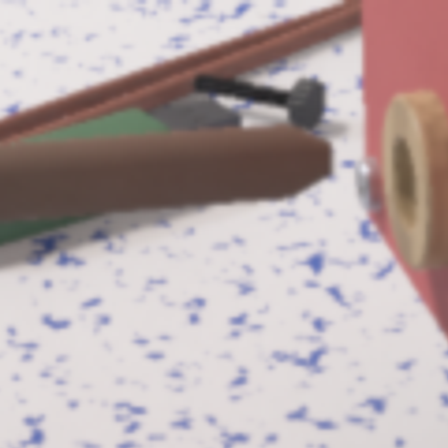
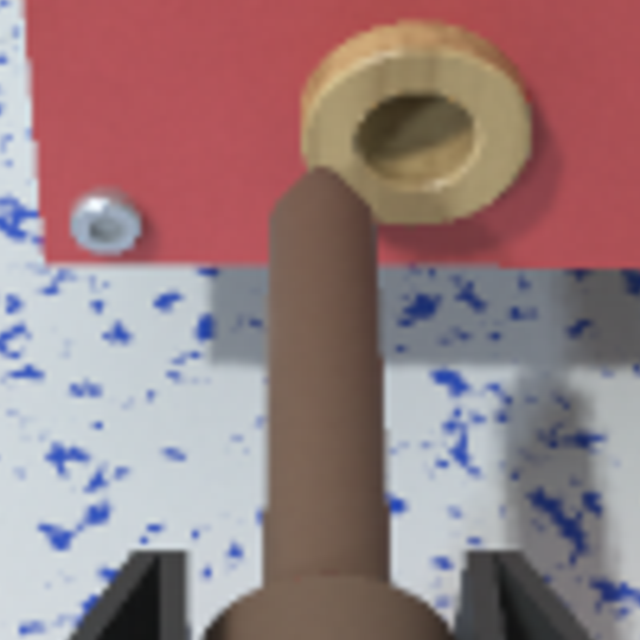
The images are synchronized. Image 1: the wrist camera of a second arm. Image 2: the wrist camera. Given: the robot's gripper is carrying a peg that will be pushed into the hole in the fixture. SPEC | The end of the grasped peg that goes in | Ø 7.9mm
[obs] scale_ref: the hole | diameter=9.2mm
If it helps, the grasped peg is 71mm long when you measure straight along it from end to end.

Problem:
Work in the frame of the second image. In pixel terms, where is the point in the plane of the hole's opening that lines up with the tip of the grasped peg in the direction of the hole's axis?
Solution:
(318,137)
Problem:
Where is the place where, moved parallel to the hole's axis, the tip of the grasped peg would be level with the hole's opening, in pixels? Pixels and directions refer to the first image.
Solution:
(384,151)
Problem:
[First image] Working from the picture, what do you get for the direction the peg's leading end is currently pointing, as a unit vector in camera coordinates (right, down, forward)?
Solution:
[0.98, -0.11, 0.14]
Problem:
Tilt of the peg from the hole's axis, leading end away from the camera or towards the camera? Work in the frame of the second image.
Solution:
away
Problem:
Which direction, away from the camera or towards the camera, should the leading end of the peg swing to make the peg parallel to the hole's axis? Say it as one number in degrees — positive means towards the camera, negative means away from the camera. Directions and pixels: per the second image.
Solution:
3
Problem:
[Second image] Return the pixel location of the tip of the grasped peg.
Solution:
(321,186)
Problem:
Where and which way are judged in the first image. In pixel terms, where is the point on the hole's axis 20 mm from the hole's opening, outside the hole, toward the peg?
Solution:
(216,209)
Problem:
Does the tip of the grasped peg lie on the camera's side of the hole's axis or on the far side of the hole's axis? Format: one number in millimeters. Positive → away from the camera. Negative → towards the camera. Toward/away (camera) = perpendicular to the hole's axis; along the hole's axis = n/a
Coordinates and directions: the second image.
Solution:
-1.3
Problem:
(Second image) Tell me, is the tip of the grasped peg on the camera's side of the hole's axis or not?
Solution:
yes
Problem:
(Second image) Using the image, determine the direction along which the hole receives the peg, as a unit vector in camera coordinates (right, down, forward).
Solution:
[0.00, -0.80, 0.60]
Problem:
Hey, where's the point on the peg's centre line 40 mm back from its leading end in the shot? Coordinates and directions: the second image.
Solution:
(327,591)
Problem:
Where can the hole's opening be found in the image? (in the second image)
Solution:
(417,142)
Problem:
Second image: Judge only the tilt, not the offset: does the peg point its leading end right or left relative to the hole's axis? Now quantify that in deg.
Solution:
right, 1°
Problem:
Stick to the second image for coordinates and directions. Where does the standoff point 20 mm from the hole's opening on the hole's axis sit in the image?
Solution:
(437,322)
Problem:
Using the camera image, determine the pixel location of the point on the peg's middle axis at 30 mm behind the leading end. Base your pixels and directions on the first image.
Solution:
(50,179)
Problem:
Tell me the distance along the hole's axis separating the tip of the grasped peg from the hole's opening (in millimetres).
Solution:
5.9 mm
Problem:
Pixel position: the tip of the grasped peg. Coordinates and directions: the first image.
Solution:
(331,158)
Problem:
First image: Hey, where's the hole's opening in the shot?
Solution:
(404,184)
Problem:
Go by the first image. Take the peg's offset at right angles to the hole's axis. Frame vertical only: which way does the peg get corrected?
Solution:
Toward the bottom
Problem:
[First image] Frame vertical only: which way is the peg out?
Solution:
Toward the top
